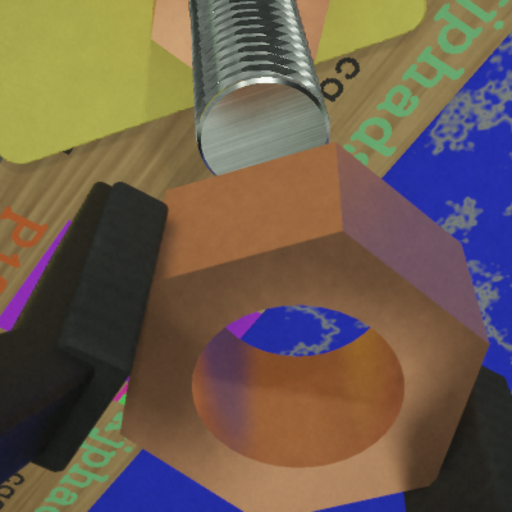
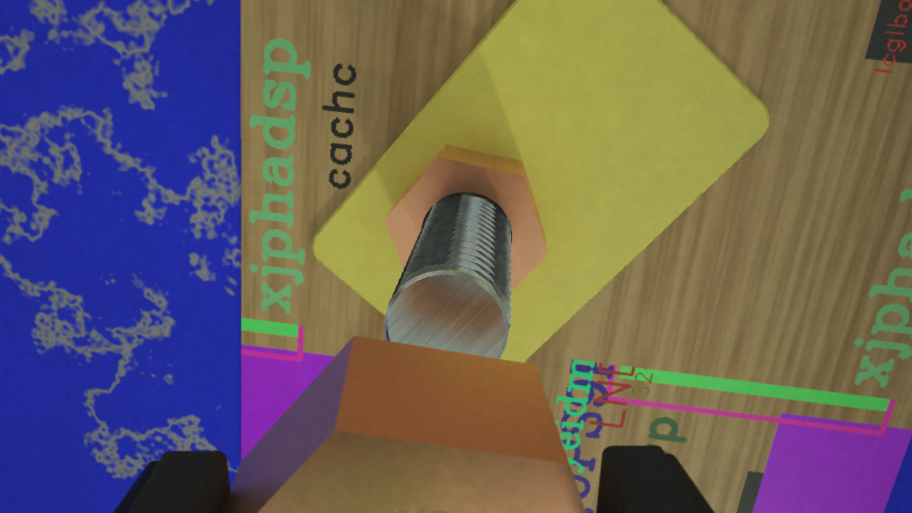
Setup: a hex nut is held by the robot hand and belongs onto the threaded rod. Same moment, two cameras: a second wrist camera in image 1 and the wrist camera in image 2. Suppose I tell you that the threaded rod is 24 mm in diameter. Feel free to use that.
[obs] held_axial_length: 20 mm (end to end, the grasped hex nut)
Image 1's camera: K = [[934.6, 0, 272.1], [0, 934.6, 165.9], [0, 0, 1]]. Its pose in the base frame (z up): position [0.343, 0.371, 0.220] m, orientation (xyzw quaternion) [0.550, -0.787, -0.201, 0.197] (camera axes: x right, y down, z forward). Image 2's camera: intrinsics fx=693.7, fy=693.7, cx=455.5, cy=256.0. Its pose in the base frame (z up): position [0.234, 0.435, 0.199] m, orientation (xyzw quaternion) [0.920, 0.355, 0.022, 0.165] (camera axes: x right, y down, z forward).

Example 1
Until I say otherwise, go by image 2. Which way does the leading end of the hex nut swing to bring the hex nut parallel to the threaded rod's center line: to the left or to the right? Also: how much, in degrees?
7° right
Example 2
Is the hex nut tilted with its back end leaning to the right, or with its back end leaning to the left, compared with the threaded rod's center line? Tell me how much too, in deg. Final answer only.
7° right
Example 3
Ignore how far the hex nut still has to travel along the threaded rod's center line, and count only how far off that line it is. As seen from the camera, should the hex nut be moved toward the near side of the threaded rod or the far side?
near
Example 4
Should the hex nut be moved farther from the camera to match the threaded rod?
No
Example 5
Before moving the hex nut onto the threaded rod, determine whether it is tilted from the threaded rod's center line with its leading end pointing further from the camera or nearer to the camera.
further
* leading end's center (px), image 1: (297, 285)
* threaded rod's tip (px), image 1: (264, 139)
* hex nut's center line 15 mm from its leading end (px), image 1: (298, 359)
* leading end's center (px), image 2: (417, 482)
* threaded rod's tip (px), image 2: (446, 329)
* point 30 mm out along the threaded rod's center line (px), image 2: (427, 417)
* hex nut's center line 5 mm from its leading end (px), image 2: (417, 508)
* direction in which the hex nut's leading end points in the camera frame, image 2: [-0.05, -0.32, 0.95]
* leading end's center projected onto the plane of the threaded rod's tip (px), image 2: (446, 340)
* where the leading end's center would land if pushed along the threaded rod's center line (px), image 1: (270, 128)
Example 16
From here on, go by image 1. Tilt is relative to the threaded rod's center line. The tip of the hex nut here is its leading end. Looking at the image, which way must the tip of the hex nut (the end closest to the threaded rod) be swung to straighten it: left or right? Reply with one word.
left
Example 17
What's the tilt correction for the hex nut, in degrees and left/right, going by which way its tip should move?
6° left
